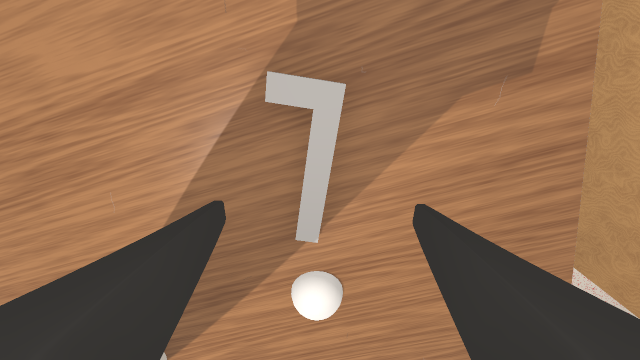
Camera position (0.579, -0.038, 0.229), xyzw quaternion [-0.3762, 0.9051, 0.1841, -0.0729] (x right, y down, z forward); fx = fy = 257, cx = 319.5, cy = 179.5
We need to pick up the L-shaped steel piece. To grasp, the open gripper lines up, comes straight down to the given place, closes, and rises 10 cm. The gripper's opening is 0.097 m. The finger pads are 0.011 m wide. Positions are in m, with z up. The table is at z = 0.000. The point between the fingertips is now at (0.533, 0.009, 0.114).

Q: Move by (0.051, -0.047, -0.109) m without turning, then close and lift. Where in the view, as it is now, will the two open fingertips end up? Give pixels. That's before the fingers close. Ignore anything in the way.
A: (256, 66) and (377, 69)

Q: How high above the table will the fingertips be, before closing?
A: 0.005 m

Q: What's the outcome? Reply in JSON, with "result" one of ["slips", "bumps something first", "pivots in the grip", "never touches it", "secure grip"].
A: {"result": "slips"}

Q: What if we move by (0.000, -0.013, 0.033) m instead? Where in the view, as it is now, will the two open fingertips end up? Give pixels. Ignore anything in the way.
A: (215, 232) and (469, 236)

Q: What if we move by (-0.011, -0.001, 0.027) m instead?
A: (225, 256) and (453, 260)

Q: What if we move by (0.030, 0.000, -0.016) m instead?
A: (191, 161) and (370, 164)

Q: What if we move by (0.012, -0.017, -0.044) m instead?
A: (249, 147) and (401, 150)
